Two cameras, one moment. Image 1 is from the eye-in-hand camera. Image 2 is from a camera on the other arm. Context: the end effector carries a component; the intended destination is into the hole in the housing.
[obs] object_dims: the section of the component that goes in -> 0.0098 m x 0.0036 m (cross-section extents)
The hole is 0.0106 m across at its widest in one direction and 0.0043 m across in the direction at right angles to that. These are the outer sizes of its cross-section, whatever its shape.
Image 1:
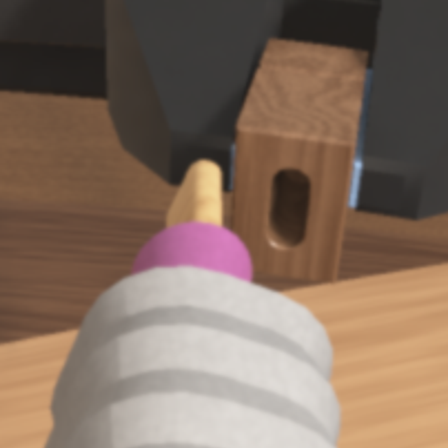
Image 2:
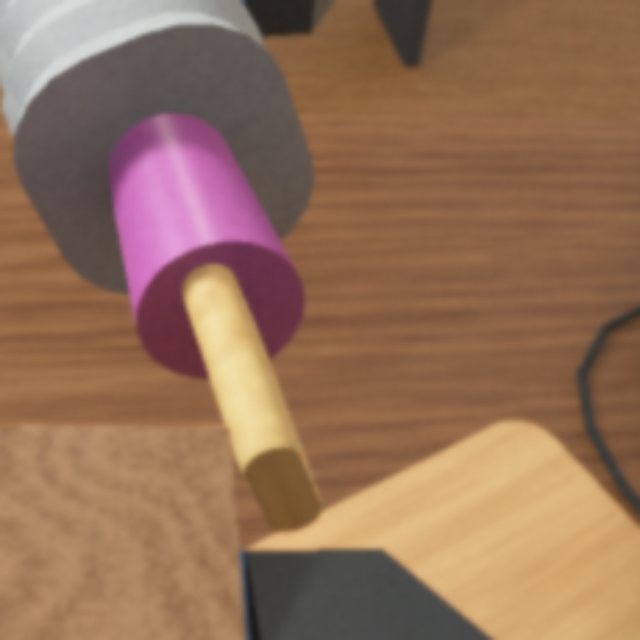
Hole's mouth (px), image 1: (288, 210)
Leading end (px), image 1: (193, 194)
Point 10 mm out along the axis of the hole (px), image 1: (276, 260)
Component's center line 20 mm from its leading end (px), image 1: (190, 307)
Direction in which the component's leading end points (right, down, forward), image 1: [0.00, -0.70, 0.71]
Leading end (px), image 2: (284, 492)
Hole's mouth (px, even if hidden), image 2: (105, 525)
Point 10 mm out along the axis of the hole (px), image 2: (106, 397)
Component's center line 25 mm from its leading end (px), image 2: (189, 222)
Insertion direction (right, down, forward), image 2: [-0.01, 0.70, -0.72]
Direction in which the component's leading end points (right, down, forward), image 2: [0.18, 0.68, -0.71]
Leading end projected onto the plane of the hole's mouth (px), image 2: (286, 513)
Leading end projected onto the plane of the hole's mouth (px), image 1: (196, 187)

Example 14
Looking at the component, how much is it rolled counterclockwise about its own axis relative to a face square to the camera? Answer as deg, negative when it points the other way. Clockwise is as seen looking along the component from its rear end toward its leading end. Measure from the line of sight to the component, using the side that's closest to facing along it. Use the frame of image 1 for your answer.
-22

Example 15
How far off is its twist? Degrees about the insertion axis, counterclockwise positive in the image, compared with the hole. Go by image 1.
-22

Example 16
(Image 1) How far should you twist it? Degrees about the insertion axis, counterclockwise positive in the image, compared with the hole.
+22

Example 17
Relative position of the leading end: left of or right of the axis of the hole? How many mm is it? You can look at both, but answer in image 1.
11 mm left

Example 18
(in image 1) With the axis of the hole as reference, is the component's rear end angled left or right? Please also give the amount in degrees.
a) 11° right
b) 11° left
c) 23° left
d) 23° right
a

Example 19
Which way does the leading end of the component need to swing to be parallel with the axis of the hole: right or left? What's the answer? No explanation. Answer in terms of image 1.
Right
